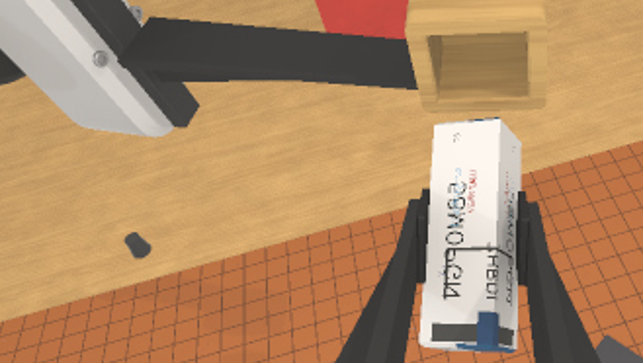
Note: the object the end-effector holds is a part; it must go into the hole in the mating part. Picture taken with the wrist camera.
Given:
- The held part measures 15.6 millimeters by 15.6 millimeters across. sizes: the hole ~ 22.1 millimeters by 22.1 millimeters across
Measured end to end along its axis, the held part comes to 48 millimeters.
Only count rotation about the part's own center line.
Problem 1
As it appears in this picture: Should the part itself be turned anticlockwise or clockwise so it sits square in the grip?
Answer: clockwise
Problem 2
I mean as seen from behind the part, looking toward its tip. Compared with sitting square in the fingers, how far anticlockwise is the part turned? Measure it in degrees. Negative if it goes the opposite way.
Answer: 21.2
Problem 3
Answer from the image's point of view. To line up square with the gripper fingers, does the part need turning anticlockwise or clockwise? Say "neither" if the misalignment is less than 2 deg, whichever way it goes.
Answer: clockwise
